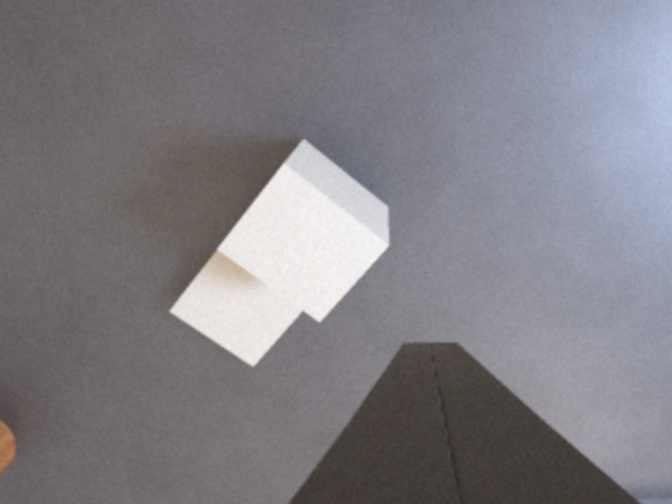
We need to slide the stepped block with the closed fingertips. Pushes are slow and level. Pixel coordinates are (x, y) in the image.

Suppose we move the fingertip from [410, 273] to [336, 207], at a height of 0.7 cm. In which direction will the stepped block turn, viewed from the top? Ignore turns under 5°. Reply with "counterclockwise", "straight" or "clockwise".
counterclockwise
